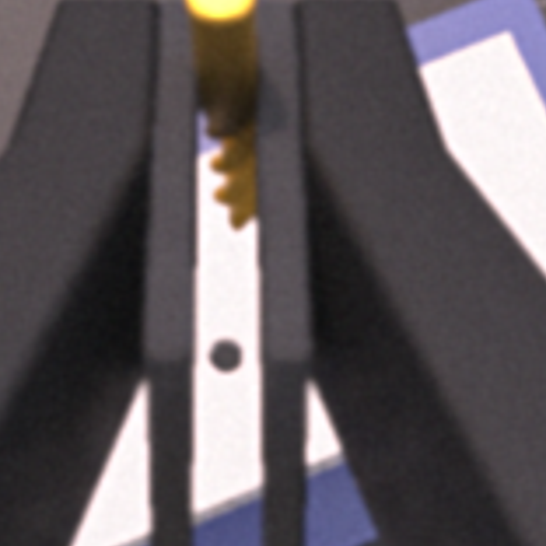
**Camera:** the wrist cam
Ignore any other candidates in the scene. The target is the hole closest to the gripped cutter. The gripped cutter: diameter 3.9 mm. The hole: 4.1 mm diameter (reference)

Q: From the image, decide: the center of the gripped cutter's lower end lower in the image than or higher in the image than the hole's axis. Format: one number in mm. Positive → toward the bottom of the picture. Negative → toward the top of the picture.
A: 0.5
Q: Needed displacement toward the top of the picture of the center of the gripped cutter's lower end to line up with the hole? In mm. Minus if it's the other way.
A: 0.5
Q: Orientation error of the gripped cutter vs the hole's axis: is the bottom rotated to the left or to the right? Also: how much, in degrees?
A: right, 2°
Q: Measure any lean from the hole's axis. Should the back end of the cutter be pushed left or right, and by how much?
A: Right, 2°
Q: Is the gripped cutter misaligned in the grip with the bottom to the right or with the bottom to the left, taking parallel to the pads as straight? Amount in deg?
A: right, 1°
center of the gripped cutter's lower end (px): [237, 209]
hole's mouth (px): [226, 355]
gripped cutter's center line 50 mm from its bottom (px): [222, 14]
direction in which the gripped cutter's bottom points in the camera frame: [0.02, 0.30, 0.95]
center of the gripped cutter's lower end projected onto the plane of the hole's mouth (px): [225, 360]
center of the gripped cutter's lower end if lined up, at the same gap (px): [239, 202]
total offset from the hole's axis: 0.5 mm
